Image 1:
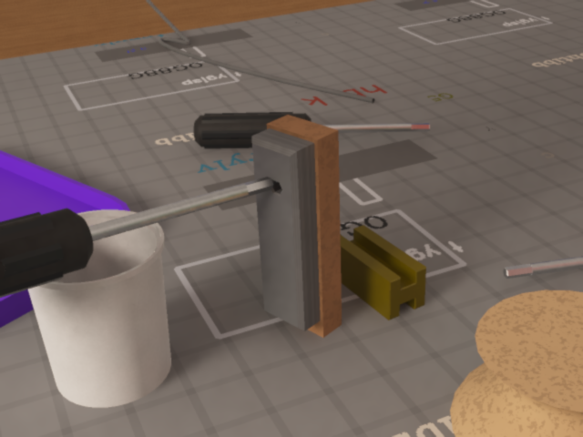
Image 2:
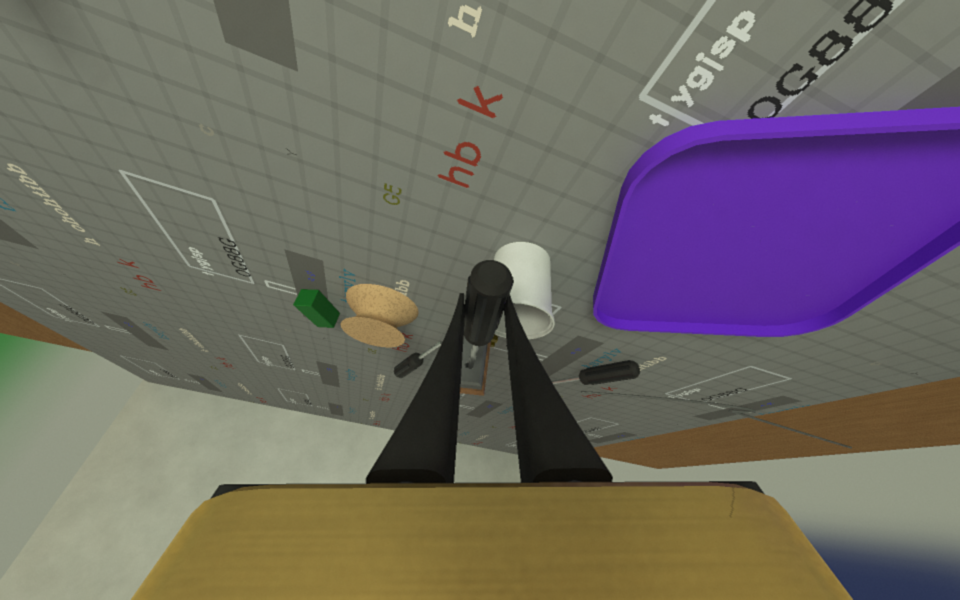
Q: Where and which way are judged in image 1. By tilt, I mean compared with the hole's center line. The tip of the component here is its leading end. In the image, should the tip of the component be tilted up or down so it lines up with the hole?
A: up
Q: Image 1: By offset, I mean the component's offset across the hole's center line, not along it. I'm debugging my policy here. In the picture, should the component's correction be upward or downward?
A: Downward
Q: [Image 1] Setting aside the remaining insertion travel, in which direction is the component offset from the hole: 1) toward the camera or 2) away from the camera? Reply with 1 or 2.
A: 2
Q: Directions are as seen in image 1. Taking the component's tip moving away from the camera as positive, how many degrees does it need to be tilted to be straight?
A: 6°
